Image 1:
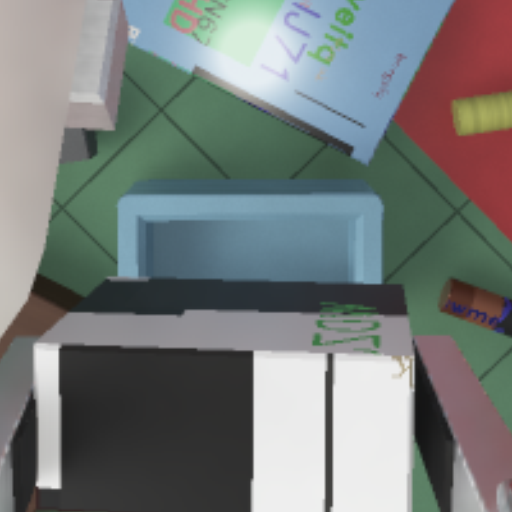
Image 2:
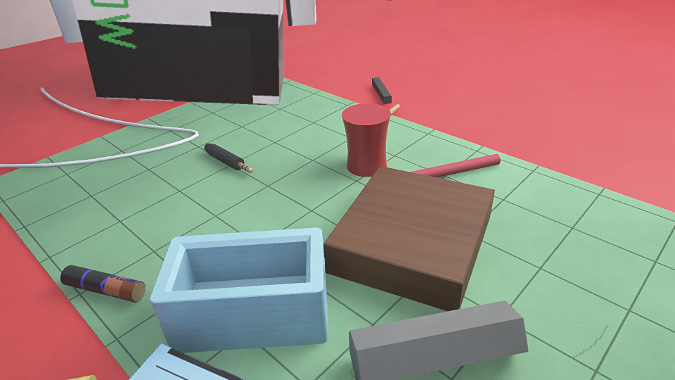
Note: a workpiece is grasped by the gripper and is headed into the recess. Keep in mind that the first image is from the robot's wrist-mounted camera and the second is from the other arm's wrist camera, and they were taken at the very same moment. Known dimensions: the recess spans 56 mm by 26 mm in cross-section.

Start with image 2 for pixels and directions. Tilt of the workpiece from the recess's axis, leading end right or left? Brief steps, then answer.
Leading end at (197, 87)
20 mm back along its center line: (190, 25)
If it were straight, that would be at (183, 25)
The difference has a component of 7.0 px right
At about 3.37 px/mm, that's 7.0 / 3.37 = 2.1 mm
Its back end leans asin(2.1 / 20) = 6° that way, so its leading end points left
Answer: Left

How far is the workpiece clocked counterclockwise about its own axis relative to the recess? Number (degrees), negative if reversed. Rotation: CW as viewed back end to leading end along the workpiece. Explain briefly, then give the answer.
Across its leading end, its midline runs from (114, 83) to (279, 90)
Matched to the recess, that would run from (114, 83) to (279, 90)
So it's rolled about 0°
Answer: 0

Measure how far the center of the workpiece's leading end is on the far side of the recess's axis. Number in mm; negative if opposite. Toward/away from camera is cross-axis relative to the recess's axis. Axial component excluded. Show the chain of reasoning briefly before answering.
Leading end at (197, 87), recess at (241, 261)
Gap along the axis ≈ 81.8 mm
Pushed straight in, it lands at (239, 265)
Its miss has a component of 3.4 px toward the camera
Scale that way ≈ 1.56 px/mm
Offset = 3.4 / 1.56 = 2.2 mm
Answer: -2.2
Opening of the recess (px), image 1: (250, 270)
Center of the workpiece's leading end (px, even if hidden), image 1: (253, 345)
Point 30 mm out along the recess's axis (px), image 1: (250, 296)
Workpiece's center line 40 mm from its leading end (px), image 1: (226, 420)
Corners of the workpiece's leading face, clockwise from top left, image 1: (113, 279), (398, 287), (396, 413), (114, 402)
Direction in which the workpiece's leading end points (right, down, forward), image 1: [0.10, -0.08, 0.99]
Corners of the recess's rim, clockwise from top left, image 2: (184, 245), (306, 237), (305, 279), (170, 288)
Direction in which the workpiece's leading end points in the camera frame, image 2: [-0.06, 0.82, 0.57]
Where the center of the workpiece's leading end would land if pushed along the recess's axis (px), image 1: (253, 260)
